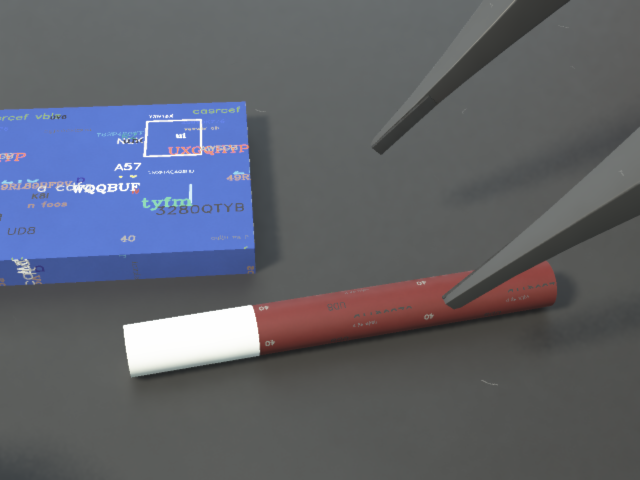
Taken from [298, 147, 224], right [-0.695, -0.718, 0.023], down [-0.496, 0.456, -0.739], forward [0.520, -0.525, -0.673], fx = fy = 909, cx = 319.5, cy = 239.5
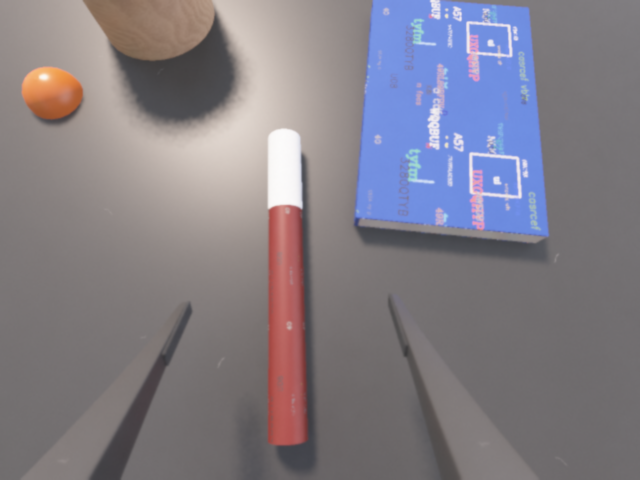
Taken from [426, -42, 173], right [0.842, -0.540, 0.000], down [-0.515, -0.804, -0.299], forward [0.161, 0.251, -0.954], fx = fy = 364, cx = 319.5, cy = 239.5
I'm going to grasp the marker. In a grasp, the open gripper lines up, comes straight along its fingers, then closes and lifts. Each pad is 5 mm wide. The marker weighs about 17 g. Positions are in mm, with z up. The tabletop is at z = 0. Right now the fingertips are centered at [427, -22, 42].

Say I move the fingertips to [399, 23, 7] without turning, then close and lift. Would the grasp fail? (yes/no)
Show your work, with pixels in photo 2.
Open fingertips: [121, 266] and [271, 261]
Their height above the table: 7 mm
Way in: a finger hits the marker at [275, 278].
Answer: yes
